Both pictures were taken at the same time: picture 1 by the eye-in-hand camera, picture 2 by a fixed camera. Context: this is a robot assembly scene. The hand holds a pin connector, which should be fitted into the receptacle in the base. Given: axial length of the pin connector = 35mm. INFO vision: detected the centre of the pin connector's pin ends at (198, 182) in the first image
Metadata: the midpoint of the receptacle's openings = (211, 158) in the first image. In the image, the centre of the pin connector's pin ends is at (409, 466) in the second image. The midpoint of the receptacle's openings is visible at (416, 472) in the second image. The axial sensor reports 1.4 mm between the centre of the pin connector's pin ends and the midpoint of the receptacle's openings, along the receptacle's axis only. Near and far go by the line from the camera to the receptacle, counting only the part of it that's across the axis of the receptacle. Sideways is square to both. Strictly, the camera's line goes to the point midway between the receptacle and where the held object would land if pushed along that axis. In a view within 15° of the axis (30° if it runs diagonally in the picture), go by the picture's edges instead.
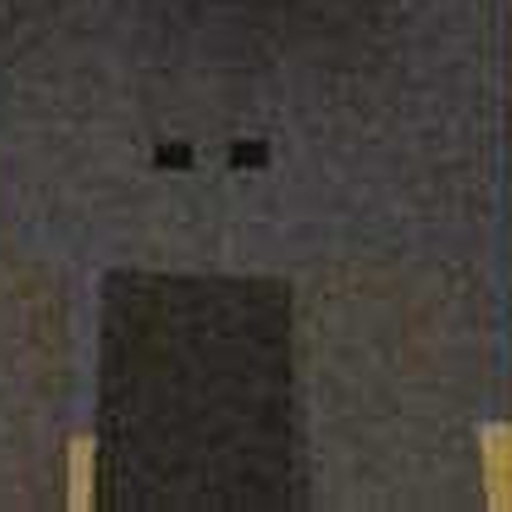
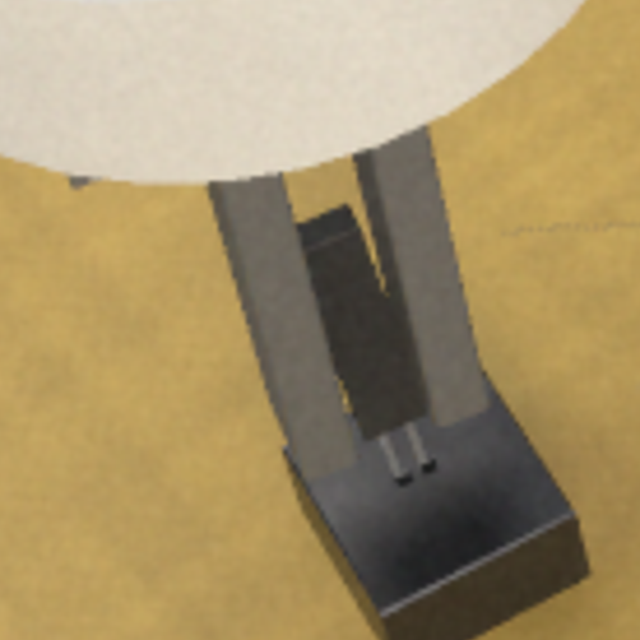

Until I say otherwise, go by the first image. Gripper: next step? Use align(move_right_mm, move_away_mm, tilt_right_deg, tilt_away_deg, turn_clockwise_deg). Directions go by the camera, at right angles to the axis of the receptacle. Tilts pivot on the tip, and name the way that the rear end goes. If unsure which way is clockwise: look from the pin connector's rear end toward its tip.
align(0.5, 0.0, 2, 3, -6)
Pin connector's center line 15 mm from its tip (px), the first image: (191, 449)
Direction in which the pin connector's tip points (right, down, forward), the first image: [0.08, -0.37, 0.93]
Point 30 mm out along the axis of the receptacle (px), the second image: (360, 281)
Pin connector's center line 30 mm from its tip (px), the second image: (335, 265)
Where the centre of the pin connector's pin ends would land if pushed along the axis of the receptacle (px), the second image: (412, 475)
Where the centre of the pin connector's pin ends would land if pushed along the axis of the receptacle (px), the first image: (197, 158)
